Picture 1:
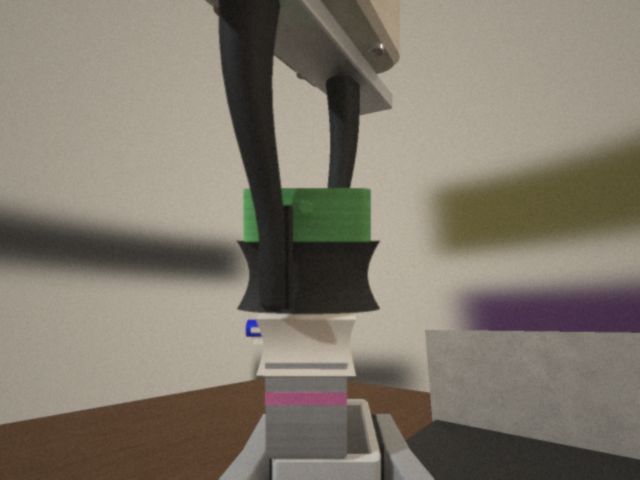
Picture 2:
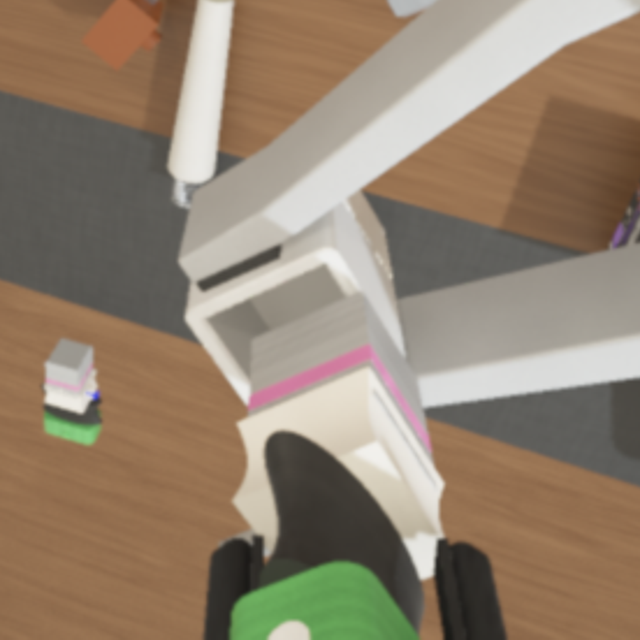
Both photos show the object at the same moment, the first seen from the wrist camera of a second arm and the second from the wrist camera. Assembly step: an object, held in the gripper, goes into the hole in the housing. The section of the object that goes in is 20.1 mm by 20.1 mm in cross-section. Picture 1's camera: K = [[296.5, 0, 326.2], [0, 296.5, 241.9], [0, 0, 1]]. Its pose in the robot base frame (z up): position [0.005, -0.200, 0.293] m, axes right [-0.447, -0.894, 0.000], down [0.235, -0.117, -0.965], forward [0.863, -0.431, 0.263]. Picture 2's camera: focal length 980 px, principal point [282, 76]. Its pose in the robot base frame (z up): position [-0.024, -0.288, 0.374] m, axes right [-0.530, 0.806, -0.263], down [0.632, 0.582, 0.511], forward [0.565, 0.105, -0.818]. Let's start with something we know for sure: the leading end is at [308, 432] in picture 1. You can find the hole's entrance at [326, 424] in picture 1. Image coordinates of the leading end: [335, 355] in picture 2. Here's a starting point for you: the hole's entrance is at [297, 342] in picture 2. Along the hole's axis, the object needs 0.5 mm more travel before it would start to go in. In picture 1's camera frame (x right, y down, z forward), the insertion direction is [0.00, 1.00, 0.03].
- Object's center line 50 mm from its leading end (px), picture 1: [308, 256]
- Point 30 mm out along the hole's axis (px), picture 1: [326, 324]
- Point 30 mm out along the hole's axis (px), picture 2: [298, 485]
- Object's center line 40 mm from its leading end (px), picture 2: [349, 563]
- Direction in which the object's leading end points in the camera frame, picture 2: [0.01, -0.40, 0.92]
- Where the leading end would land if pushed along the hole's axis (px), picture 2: [335, 353]
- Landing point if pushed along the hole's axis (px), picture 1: [308, 434]
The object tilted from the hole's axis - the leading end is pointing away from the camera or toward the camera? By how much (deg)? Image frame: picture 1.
0°
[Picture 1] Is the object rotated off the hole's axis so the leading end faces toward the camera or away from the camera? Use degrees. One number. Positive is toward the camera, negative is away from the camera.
0
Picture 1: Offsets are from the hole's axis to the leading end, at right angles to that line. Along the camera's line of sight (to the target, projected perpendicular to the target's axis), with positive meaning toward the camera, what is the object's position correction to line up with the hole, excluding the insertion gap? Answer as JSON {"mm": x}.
{"mm": -4.3}
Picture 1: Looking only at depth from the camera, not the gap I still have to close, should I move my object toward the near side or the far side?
Toward the far side.
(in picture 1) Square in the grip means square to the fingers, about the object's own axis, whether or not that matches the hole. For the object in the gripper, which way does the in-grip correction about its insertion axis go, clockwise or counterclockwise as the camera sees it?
clockwise
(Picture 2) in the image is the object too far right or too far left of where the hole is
too far right
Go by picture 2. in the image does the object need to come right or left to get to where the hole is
left
